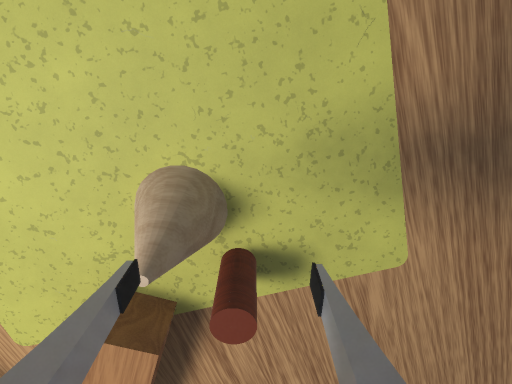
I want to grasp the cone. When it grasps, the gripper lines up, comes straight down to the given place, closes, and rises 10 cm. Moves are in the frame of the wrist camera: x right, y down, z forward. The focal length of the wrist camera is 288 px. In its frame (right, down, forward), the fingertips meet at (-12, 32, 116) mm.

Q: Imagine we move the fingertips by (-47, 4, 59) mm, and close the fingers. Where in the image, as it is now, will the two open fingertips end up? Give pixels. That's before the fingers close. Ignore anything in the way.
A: (100, 250) and (214, 252)

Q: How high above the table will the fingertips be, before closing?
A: 66 mm

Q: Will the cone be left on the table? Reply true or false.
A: false
